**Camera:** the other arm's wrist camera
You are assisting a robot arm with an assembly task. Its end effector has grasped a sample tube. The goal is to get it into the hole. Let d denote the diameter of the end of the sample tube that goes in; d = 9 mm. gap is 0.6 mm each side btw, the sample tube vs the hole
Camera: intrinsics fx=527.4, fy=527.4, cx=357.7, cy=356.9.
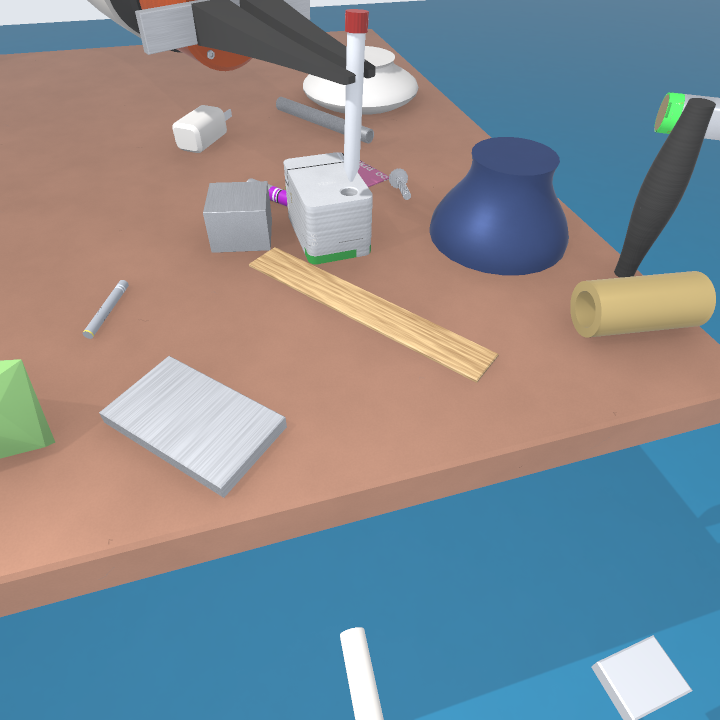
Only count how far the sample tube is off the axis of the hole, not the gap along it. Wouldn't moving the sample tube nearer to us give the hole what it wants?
No
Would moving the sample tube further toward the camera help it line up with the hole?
No
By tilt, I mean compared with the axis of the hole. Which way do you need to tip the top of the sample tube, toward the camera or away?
toward
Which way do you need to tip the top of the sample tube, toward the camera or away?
toward
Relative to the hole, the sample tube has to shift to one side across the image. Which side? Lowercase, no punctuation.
left
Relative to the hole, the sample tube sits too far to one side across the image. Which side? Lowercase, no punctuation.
right
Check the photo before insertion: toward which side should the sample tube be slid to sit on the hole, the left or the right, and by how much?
The left, 1 mm
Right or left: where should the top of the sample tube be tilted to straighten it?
left
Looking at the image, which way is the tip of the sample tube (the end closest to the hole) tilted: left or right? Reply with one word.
left
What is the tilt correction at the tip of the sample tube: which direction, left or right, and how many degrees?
Right, 2°
